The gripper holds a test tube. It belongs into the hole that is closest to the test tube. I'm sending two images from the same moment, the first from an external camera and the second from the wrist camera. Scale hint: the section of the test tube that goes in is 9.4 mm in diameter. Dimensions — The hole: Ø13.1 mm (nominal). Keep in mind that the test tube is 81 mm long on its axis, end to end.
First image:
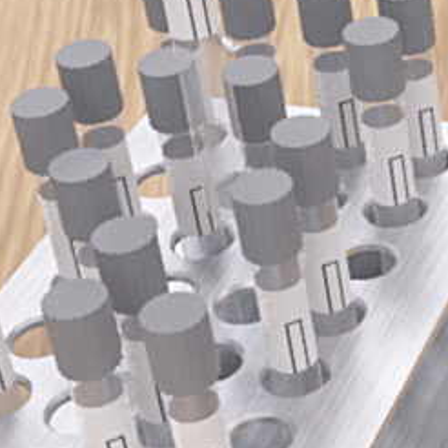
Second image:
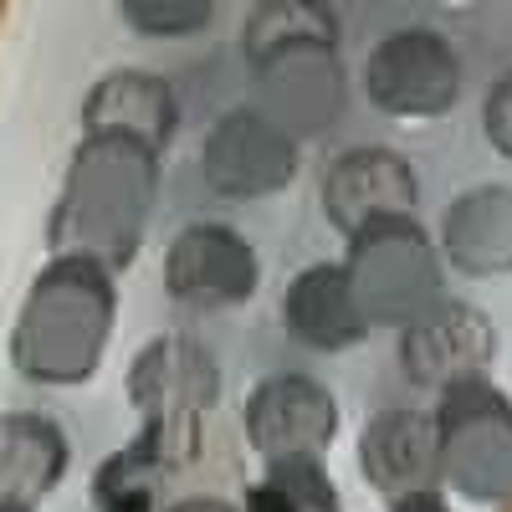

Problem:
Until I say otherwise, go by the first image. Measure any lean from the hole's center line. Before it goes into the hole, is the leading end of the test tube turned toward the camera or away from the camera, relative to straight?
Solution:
toward
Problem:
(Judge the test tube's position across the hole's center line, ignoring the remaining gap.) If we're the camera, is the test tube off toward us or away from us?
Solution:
toward us
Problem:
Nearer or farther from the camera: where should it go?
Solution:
farther
